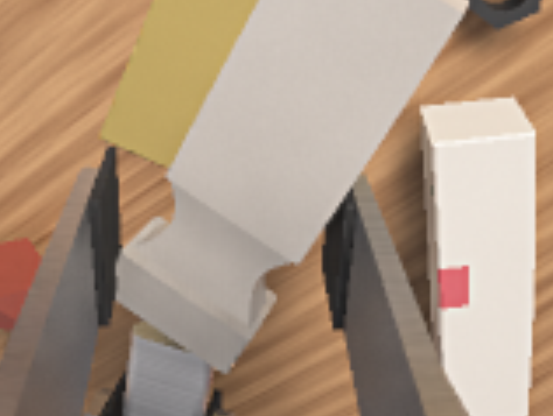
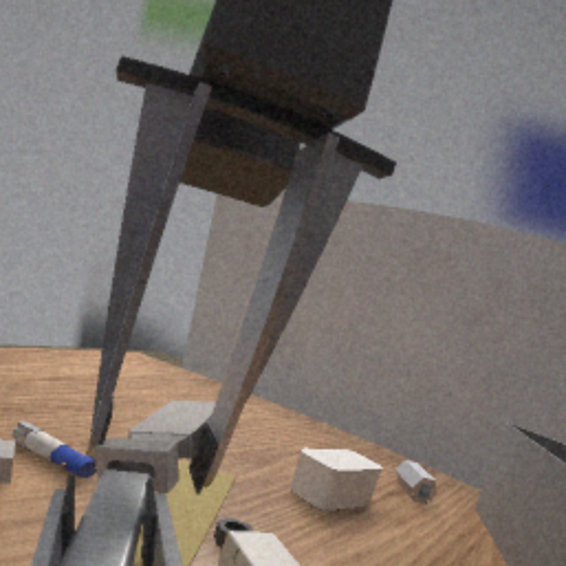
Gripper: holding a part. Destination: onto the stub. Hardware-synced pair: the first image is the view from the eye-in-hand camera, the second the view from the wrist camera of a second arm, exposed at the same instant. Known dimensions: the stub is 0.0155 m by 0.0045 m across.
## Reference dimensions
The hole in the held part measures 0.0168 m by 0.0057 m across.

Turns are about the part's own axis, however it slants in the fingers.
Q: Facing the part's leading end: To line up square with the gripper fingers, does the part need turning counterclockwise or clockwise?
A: clockwise
